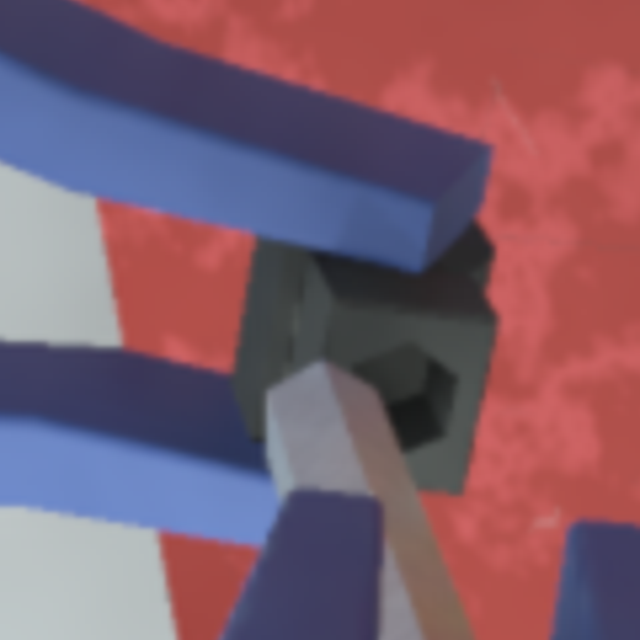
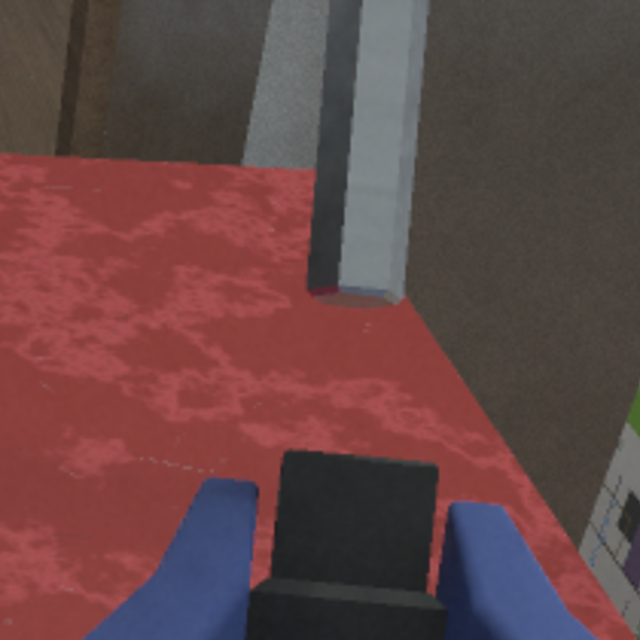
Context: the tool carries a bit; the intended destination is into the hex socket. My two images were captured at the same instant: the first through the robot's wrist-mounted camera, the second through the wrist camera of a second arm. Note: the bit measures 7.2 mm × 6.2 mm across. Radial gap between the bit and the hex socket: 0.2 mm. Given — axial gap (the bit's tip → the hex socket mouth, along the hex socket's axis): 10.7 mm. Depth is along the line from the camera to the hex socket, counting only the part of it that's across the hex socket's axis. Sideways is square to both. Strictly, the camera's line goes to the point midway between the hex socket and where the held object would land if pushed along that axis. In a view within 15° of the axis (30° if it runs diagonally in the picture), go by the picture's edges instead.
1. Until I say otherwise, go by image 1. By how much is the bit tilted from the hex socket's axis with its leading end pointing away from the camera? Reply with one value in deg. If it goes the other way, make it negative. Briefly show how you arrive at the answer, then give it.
If it were straight, the bit would be seen about 21° from end-on
It's seen about 19° from end-on
Its back end leans 21 - 19 = 2° nearer to the camera, so its leading end points further from the camera
Answer: 2
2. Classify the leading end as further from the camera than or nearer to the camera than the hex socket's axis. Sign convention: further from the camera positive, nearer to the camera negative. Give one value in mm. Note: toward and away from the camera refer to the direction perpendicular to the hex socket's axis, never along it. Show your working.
Image 1: leading end at [319, 418], hex socket at [400, 400]
Image 2: leading end at [353, 301], hex socket at [357, 463]
Let g be the gap along the axis, d the offset away from image 1's camera, and s the offset to the right in image 1
s ≈ -4.7 mm
In image 1 it looks -1.3 mm out along the axis: 0.36 g + 0.93 d + 0.03 s = -1.3
In image 2 it looks 11.6 mm out along the axis: 0.99 g - 0.08 d - 0.11 s = 11.6
Solving: g = 10.8 mm, d = -5.4 mm
Answer: -5.4
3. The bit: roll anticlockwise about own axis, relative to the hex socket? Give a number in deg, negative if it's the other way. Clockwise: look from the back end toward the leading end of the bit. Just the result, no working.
8
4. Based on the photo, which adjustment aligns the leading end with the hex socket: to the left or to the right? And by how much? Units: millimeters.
right, 4.7 mm
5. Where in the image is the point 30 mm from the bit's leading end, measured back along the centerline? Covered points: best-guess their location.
[383, 606]
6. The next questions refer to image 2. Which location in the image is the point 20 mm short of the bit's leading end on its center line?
[377, 18]
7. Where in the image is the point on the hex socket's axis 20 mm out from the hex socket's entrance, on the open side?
[383, 201]
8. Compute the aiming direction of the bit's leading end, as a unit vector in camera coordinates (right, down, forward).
[-0.08, 0.99, 0.07]
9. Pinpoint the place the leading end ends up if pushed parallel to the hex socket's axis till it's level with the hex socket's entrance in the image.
[338, 449]
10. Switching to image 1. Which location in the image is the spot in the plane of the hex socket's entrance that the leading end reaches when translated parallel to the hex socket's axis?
[294, 359]
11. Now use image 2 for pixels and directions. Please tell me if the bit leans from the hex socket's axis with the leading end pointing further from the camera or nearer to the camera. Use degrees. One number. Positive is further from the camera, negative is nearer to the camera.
2
